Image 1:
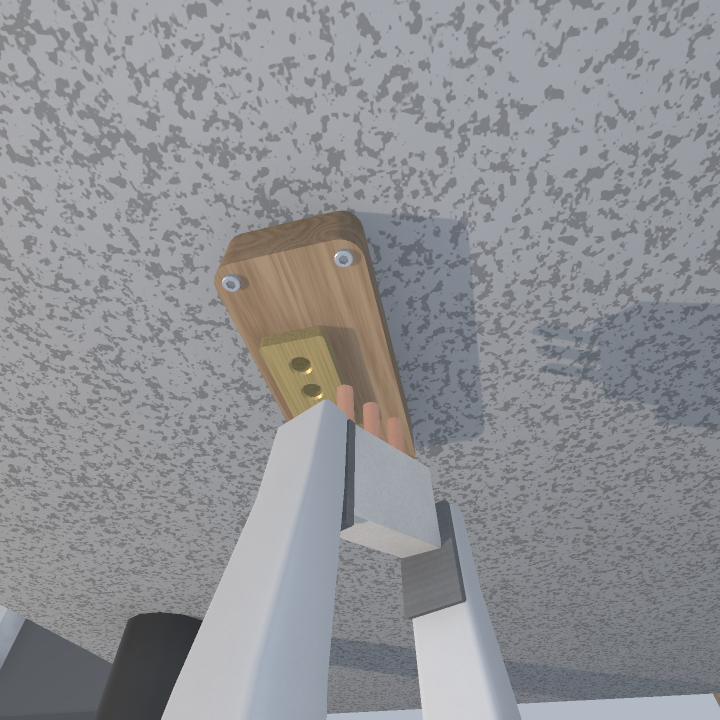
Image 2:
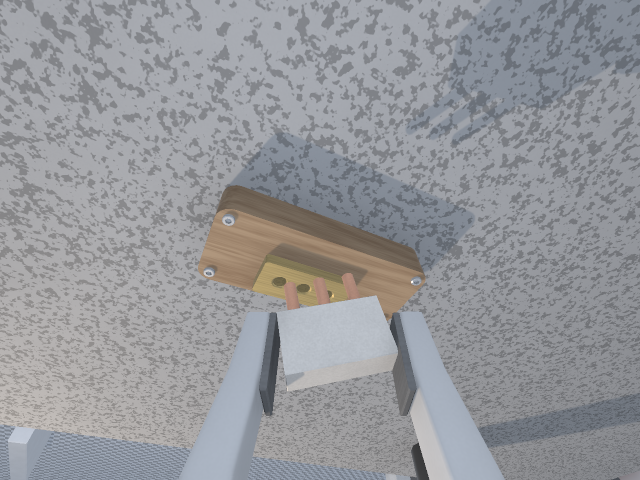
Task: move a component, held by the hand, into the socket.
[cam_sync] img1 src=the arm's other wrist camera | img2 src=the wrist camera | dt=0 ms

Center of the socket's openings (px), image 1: (312, 391)
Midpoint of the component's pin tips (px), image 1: (370, 406)
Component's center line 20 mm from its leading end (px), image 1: (375, 467)
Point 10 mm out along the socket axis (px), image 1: (310, 414)
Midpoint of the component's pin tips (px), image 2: (318, 281)
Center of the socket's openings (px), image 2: (303, 289)
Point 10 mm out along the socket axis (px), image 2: (303, 306)
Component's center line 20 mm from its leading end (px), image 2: (329, 323)
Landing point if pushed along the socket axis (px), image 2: (317, 259)
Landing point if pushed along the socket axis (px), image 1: (369, 376)
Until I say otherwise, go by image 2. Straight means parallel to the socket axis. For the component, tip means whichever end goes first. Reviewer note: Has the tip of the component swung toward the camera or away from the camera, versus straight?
The tip has swung 4° toward the camera.
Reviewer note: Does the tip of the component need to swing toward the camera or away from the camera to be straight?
The tip needs to swing 4° away from the camera.
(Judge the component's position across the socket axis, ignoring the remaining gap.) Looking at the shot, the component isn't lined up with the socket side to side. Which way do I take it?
Left
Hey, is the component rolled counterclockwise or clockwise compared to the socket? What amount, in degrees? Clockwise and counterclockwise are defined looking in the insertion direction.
26 deg counterclockwise
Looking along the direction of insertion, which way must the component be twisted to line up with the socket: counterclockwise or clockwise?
clockwise
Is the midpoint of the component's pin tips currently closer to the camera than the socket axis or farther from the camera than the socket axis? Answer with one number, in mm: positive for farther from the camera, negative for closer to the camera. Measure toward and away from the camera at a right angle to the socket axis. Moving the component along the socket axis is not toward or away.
-18.9
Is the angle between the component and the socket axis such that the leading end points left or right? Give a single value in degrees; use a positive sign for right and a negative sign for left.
-9
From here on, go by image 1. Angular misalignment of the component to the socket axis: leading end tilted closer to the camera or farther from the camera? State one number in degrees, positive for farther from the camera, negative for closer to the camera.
-9
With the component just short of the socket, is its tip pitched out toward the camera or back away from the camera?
Out toward the camera
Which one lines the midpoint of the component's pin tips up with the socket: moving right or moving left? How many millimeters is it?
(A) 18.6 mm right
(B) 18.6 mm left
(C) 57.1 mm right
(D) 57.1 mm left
B
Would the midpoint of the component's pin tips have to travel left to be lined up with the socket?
Yes
